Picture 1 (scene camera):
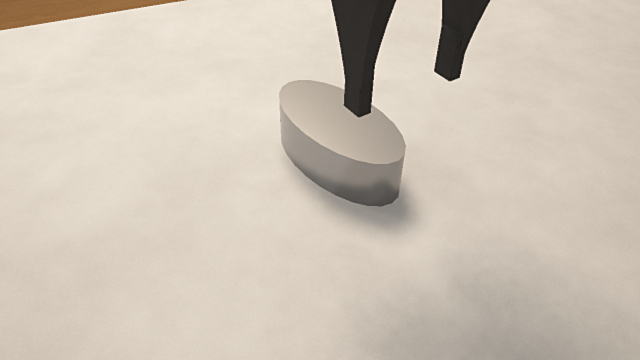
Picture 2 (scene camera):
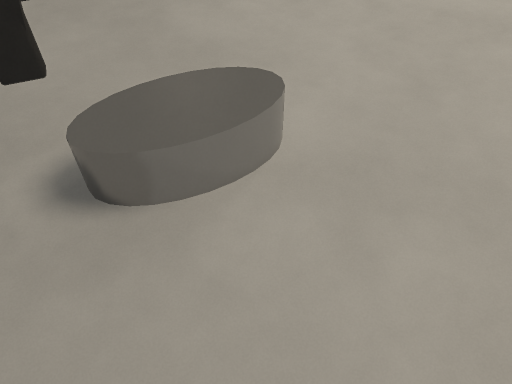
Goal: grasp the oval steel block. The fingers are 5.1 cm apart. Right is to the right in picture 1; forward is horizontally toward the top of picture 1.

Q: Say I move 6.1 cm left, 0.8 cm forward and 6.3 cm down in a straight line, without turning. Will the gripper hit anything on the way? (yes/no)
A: yes
